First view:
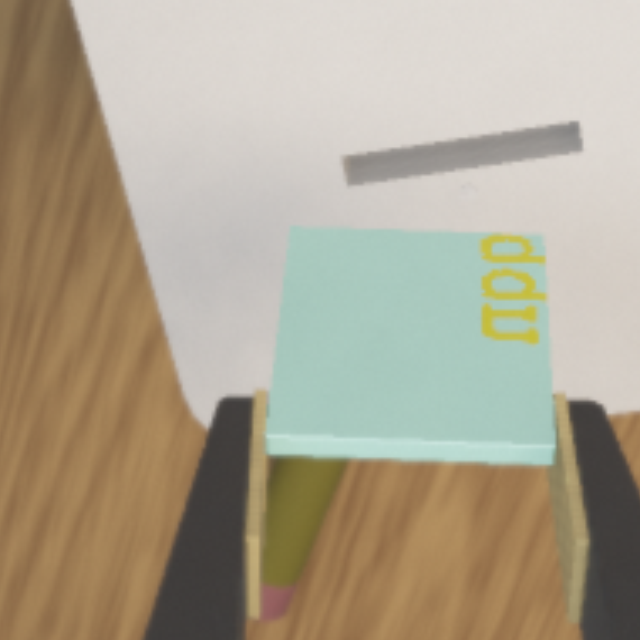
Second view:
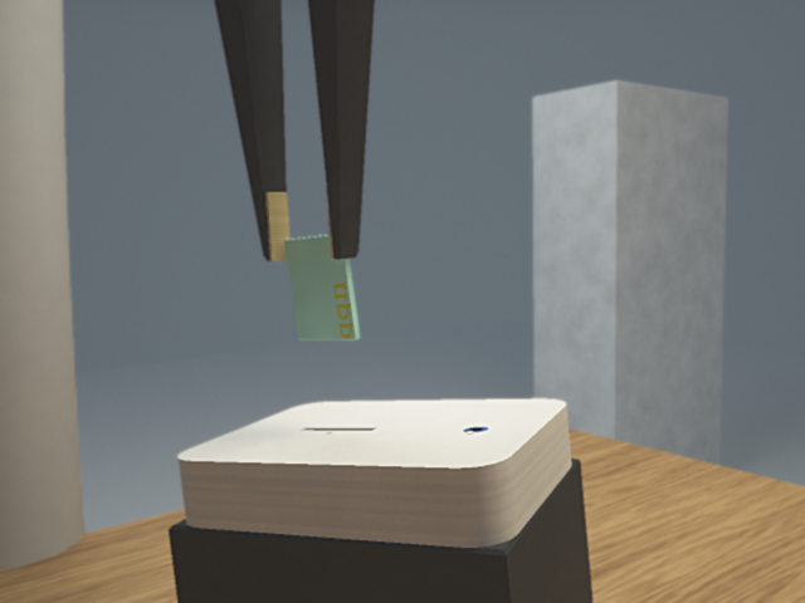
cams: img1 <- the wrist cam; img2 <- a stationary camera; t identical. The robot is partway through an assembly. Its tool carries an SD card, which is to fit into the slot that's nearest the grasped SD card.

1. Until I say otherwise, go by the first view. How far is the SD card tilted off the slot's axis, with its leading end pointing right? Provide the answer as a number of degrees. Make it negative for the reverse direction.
-0.8

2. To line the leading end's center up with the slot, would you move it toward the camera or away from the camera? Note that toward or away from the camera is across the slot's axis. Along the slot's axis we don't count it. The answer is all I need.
Away

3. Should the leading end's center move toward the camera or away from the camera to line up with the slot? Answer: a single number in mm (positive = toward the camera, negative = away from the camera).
-4.9

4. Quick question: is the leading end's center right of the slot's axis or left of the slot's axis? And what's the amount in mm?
Left, 4.2 mm

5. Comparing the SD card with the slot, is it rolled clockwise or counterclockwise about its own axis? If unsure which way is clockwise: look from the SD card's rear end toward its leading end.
Clockwise

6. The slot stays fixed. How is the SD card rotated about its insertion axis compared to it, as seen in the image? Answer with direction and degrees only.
clockwise 11.9 degrees

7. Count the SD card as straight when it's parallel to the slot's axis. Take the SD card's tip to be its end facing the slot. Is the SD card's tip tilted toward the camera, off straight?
Yes.

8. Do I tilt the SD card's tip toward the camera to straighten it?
No.
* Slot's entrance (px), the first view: (461, 154)
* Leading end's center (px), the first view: (416, 238)
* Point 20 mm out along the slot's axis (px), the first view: (459, 248)
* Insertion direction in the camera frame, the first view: [0.07, -0.57, 0.82]
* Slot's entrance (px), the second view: (337, 429)
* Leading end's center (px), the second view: (328, 339)
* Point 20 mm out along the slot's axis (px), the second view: (330, 364)
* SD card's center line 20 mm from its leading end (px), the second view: (319, 275)
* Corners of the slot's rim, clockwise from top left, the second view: (298, 430), (305, 427), (377, 427), (371, 430)
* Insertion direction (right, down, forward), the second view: [0.10, 0.99, 0.07]
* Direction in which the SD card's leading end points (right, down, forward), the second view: [0.13, 0.98, 0.13]
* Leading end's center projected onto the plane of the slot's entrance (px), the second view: (338, 424)
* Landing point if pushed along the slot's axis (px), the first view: (423, 110)

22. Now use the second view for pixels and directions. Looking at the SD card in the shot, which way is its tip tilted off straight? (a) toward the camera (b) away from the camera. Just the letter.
b

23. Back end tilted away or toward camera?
toward
